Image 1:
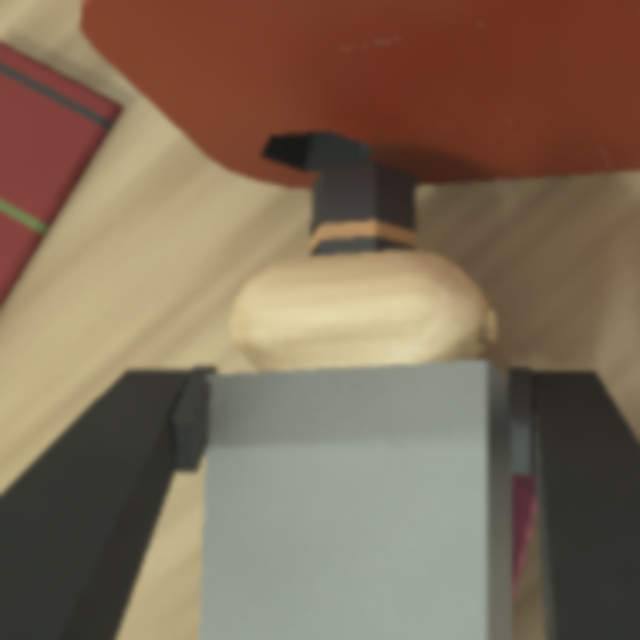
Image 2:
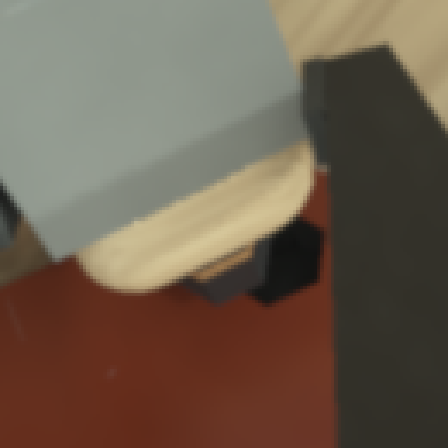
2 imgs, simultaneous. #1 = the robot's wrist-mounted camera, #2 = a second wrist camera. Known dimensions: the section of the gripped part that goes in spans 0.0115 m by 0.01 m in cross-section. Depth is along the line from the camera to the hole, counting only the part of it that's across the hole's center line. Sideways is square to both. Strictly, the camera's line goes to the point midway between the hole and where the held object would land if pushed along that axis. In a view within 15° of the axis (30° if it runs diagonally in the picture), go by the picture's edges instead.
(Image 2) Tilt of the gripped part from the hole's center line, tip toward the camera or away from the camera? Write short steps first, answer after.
If it were straight, the gripped part would be seen about 31° from end-on
It's seen about 33° from end-on
Its tail end leans 33 - 31 = 2° away from the camera, so its tip points toward the camera
Answer: Toward
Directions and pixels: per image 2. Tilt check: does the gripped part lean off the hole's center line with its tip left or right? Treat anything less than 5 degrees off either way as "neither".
neither
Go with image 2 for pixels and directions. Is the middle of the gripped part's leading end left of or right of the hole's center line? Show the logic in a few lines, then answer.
Tip at (224, 262), hole at (274, 255)
Gap along the axis ≈ 3.2 mm
Pushed straight in, it lands at (231, 275)
Its miss has a component of 47.0 px left
Scale that way ≈ 8.98 px/mm
Offset = 47.0 / 8.98 = 5.2 mm
Answer: Left
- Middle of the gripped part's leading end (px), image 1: (363, 177)
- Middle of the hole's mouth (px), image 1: (317, 152)
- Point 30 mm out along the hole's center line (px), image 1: (305, 430)
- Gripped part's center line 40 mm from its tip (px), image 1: (358, 560)
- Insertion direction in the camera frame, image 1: [0.02, -0.97, 0.24]
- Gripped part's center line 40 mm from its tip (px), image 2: (113, 50)
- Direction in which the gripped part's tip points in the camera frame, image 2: [0.24, 0.55, 0.80]
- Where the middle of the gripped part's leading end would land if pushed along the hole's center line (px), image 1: (364, 149)
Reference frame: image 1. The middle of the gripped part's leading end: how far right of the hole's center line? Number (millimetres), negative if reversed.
5.0
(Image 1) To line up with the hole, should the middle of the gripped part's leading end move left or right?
Left
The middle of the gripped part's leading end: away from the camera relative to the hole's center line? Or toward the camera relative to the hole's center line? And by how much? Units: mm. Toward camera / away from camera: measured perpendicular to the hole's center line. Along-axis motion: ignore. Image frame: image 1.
Toward, 1.6 mm
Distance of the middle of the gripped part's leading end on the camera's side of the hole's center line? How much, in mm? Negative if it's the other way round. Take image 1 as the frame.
1.6
